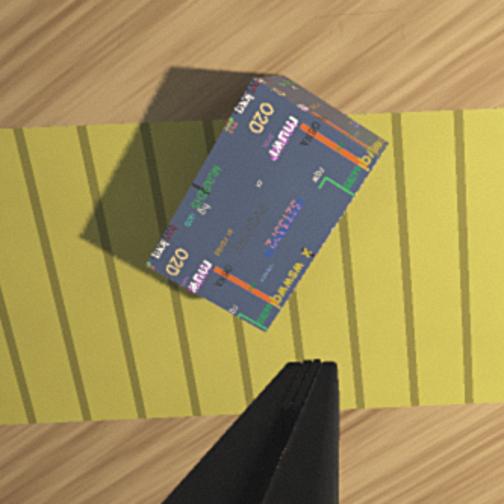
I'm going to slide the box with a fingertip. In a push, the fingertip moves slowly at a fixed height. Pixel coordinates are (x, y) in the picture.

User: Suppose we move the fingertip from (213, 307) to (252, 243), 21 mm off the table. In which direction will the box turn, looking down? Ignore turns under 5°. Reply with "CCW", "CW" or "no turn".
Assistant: no turn
